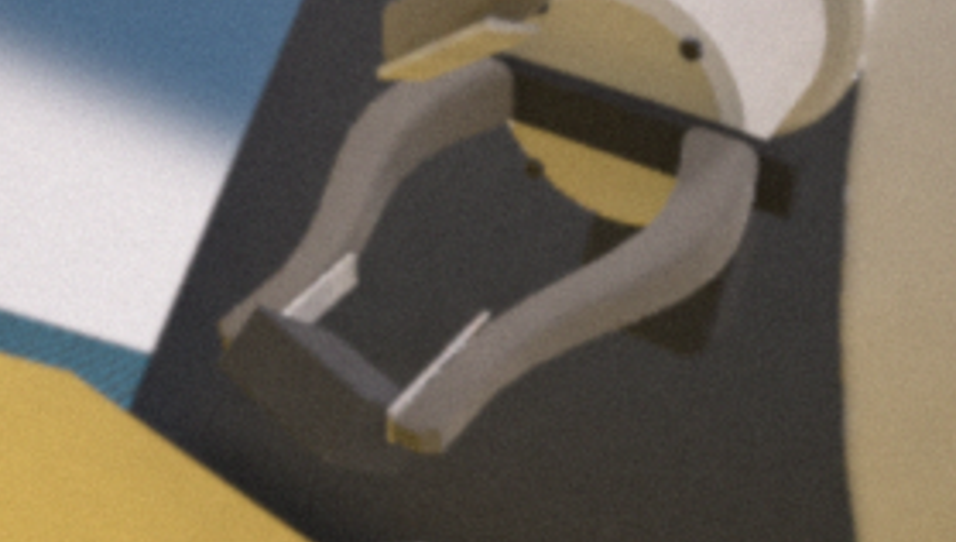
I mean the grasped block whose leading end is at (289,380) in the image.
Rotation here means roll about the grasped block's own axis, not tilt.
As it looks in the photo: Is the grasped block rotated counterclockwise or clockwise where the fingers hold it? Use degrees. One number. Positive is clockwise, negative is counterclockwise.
12
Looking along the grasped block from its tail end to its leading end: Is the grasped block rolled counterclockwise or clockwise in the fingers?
counterclockwise
